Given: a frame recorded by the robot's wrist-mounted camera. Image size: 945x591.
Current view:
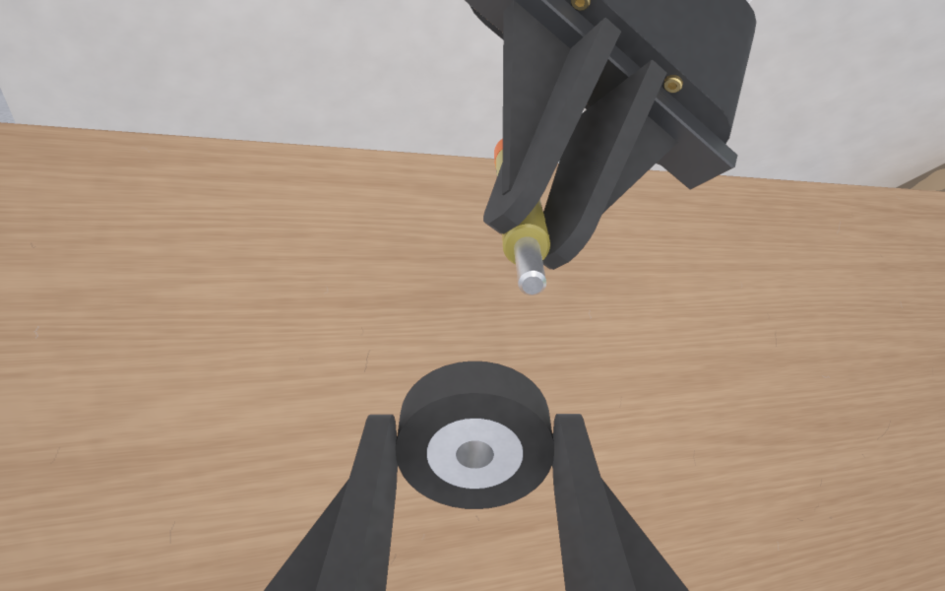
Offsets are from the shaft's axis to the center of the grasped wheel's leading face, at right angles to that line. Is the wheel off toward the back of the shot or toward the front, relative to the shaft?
Toward the back
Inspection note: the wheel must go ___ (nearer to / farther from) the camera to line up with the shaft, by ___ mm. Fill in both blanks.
Nearer to, 26.1 mm
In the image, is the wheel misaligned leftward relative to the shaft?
Yes
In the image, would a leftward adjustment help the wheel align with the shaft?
No
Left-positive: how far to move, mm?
-14.2 mm
